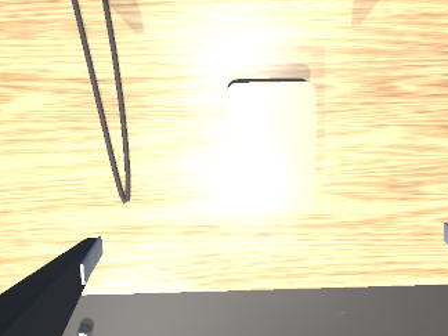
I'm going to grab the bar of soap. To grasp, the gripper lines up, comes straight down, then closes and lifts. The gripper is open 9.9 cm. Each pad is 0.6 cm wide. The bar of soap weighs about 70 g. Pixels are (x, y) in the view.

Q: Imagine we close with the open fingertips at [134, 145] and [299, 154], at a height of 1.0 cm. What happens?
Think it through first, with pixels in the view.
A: Way in: a finger hits the bar of soap at [303, 164].
Answer: A finger hits the bar of soap on the way in.
